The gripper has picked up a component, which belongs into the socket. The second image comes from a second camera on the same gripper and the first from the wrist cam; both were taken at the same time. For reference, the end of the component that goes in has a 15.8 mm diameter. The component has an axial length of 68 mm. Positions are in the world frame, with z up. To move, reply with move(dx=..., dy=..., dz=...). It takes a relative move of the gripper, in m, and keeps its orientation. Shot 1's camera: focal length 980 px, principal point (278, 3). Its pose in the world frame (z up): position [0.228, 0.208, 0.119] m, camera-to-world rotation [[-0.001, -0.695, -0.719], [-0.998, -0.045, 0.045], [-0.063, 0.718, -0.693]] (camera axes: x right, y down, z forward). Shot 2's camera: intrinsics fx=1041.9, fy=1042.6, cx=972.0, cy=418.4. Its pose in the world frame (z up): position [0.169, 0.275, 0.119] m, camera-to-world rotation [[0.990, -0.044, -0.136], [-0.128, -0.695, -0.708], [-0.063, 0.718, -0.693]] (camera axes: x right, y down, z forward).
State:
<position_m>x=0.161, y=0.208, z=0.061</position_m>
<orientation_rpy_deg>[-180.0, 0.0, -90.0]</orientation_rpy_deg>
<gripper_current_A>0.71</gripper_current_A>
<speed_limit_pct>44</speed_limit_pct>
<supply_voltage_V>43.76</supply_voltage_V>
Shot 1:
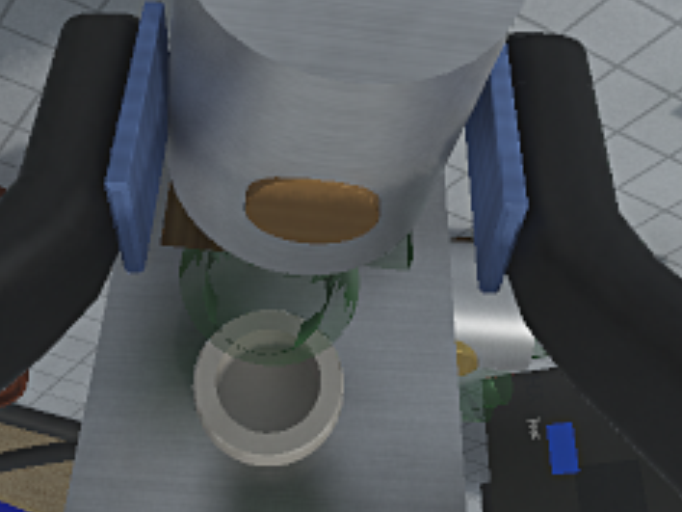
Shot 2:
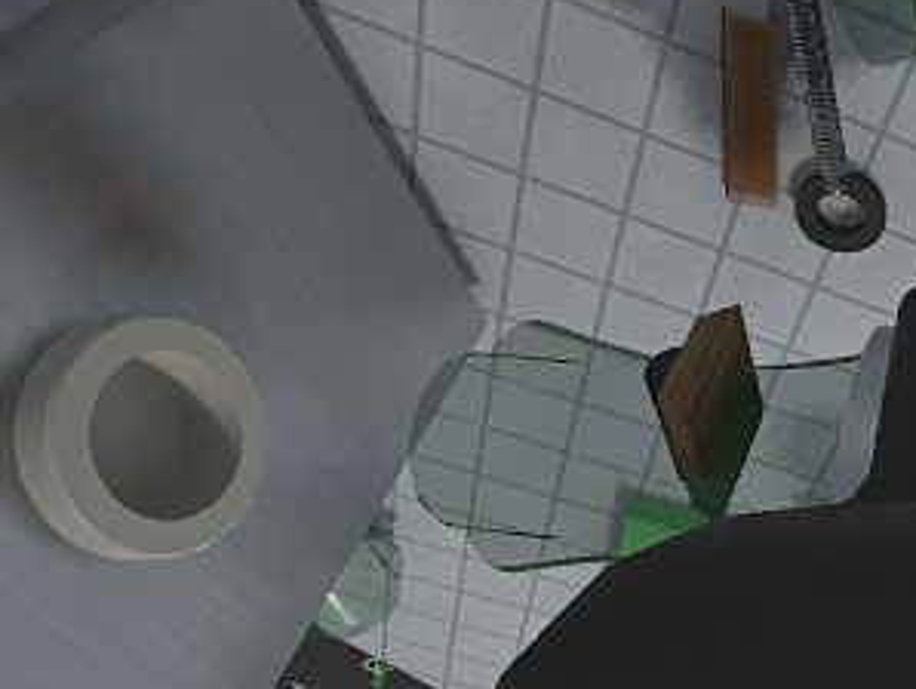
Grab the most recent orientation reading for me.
[-180.0, 0.0, -90.0]
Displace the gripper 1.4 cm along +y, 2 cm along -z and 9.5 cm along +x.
move(dx=0.095, dy=0.014, dz=-0.020)
